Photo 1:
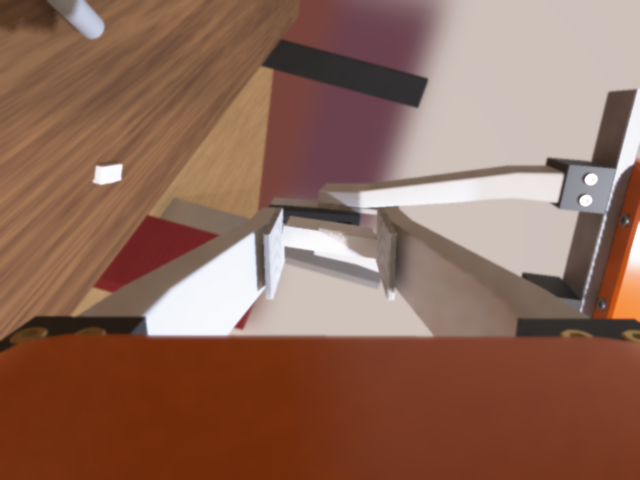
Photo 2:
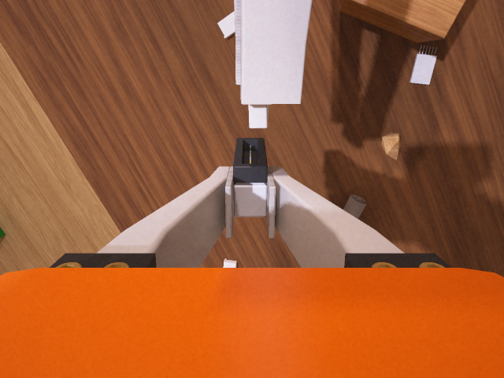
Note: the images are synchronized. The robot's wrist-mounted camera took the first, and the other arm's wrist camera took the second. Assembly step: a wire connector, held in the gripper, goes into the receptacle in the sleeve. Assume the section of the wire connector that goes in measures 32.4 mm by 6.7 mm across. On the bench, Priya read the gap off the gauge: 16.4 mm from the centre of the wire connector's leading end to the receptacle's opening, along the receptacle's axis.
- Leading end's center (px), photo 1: x=330, y=230
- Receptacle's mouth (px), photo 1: x=312, y=227
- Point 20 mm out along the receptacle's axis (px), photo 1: x=310, y=241
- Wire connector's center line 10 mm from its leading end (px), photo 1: x=330, y=238
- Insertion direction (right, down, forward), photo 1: [0.03, -0.28, 0.96]
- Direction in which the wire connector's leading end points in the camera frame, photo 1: [0.03, -0.31, 0.95]
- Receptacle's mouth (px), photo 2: x=250, y=150
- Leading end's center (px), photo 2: x=260, y=117
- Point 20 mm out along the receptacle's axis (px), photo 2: x=250, y=105
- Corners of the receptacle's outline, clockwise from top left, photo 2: x=243, y=139, x=257, y=139, x=259, y=163, x=241, y=163
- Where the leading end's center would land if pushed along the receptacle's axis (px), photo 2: x=259, y=155
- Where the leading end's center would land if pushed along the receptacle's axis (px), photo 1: x=330, y=219
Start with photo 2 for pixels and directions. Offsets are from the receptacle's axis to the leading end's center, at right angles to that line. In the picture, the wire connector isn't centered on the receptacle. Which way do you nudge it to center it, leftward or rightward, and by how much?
Leftward, 4.2 mm
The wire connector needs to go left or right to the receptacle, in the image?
Left
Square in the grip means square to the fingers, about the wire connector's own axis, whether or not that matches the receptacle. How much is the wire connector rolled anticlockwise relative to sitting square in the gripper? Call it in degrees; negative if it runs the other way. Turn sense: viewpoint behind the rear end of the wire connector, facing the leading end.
-9
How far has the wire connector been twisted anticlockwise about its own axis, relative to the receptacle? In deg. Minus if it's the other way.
-4
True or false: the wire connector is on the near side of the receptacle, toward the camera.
True
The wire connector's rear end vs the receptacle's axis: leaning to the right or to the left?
Left
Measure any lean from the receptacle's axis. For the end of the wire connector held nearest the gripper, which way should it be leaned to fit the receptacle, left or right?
right
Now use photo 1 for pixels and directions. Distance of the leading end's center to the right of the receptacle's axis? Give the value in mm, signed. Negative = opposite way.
7.4
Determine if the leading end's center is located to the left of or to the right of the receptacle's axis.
Right
